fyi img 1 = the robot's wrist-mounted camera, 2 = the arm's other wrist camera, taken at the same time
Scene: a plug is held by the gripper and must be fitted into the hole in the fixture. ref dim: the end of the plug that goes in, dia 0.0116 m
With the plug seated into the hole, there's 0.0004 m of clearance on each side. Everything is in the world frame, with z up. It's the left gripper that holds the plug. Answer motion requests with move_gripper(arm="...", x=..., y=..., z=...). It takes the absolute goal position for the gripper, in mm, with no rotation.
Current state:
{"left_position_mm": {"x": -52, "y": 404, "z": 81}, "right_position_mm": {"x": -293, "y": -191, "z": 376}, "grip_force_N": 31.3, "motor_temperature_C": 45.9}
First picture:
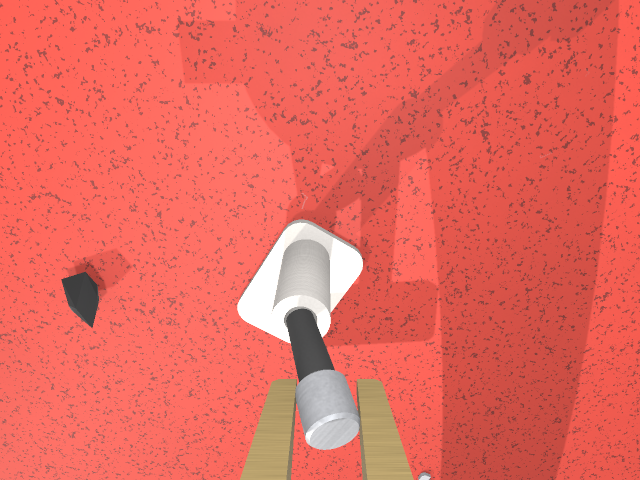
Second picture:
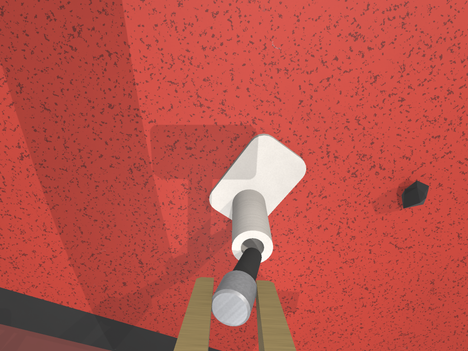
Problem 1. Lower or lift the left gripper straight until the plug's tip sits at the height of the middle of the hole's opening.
move_gripper(arm="left", x=-52, y=404, z=78)
